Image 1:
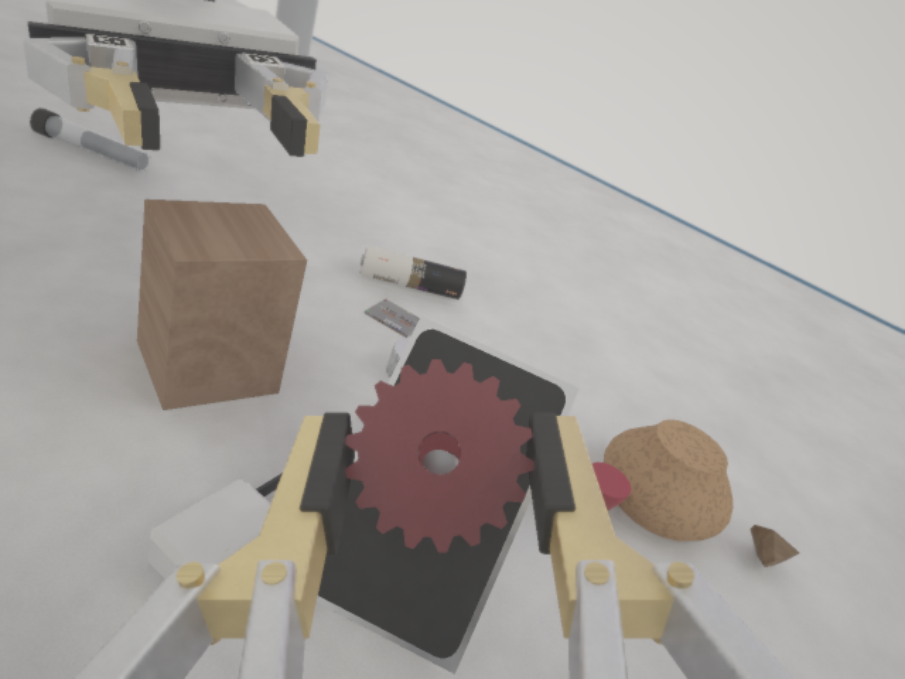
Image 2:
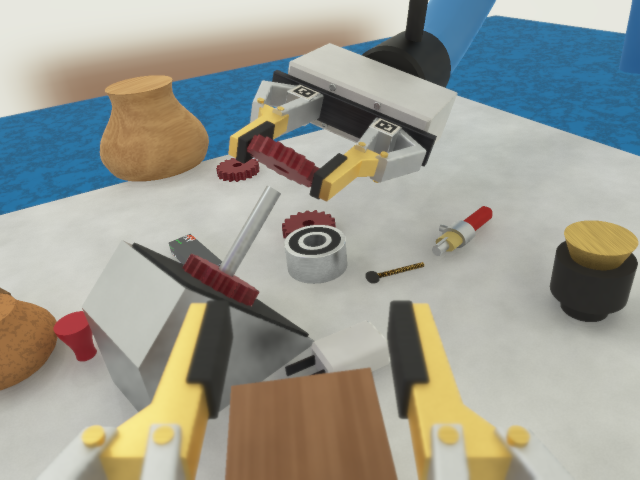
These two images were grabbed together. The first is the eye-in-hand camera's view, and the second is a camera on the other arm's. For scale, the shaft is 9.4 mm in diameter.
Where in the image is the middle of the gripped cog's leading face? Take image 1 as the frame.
(440, 453)
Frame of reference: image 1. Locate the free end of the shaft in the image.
(438, 467)
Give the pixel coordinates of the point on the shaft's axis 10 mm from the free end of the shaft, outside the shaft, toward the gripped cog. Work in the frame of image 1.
(436, 468)
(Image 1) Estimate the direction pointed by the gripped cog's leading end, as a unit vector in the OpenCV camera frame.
[0.00, 0.20, 0.98]
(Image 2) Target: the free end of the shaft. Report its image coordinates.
(273, 189)
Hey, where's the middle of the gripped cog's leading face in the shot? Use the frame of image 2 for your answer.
(281, 169)
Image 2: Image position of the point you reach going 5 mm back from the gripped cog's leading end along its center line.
(285, 161)
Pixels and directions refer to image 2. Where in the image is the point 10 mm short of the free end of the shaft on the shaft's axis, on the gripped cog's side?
(282, 174)
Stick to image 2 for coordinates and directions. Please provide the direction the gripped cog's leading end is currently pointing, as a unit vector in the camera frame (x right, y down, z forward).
[-0.47, 0.88, -0.07]
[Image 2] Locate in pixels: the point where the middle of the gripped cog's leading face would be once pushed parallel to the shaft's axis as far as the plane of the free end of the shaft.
(270, 187)
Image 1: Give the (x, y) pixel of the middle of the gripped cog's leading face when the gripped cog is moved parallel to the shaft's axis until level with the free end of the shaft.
(442, 454)
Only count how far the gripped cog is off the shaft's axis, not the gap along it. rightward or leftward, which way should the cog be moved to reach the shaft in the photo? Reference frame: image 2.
rightward
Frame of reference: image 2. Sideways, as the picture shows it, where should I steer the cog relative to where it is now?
Further right
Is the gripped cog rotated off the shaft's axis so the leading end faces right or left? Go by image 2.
right
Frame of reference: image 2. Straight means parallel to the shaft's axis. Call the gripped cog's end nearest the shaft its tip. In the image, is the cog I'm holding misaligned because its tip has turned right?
Yes
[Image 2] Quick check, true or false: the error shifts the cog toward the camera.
True
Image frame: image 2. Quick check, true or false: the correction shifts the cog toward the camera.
False
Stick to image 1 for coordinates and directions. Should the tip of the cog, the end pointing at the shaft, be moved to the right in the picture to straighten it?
Yes
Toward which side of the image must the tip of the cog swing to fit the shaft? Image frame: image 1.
Right
